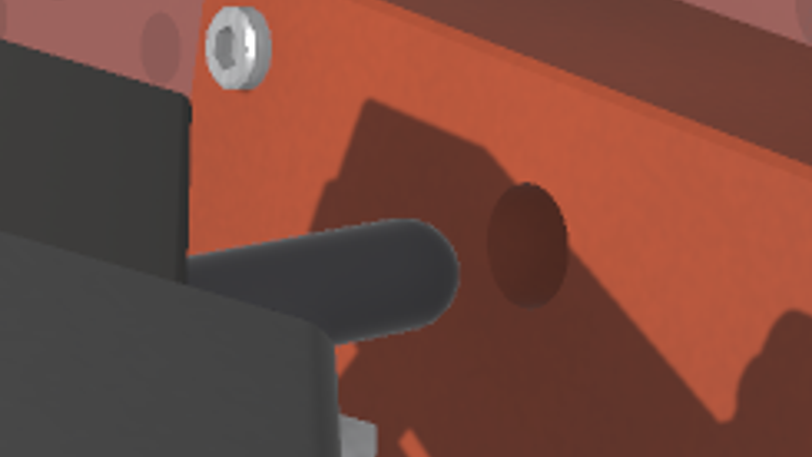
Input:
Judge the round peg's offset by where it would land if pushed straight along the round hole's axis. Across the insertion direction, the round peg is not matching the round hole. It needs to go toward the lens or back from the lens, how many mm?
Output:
Toward the lens, 4 mm.

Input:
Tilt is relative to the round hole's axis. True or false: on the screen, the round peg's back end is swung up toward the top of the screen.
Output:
False

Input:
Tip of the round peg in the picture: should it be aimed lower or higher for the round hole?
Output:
lower

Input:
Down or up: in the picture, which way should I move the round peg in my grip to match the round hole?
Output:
up

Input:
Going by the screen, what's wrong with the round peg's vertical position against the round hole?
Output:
It's low

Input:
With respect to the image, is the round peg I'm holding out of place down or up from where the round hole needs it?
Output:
down

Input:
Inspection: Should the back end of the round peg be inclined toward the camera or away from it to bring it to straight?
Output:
The back end should be inclined 3.1° away from the camera.

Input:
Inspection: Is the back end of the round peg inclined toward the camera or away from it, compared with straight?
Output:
The back end is inclined 3.1° toward the camera.
